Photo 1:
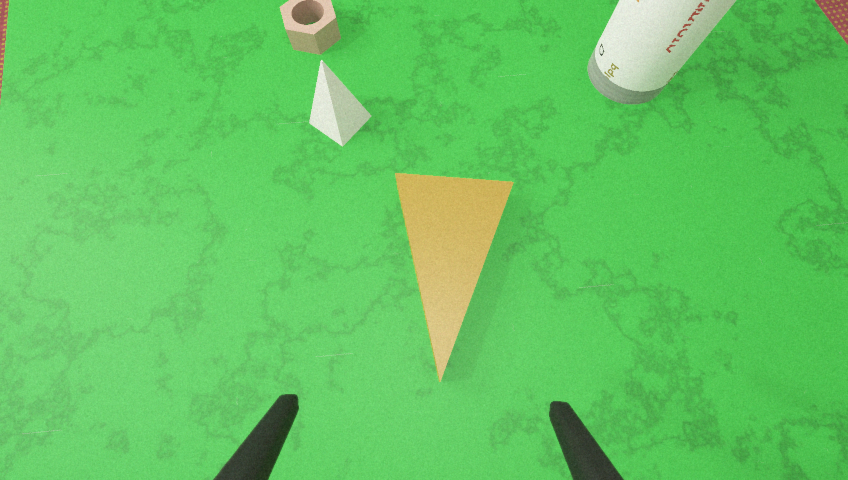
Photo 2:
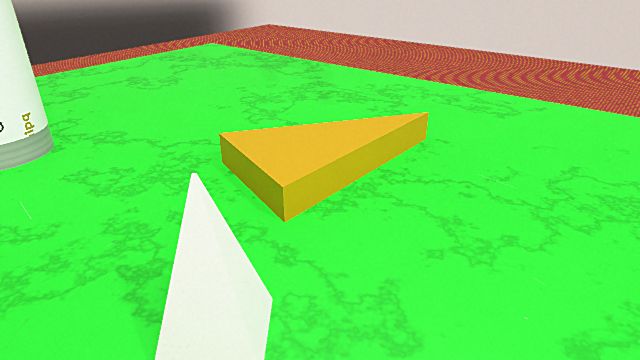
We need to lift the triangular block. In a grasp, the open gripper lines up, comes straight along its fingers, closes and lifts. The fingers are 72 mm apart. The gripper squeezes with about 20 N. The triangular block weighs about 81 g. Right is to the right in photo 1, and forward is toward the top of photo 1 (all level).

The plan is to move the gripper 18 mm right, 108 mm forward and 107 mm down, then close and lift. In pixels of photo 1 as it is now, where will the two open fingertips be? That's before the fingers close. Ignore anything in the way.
(395, 206) and (511, 209)

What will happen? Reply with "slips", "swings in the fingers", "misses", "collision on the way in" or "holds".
misses

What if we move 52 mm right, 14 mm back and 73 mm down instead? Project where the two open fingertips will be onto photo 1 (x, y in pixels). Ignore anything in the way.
(459, 428) and (621, 432)
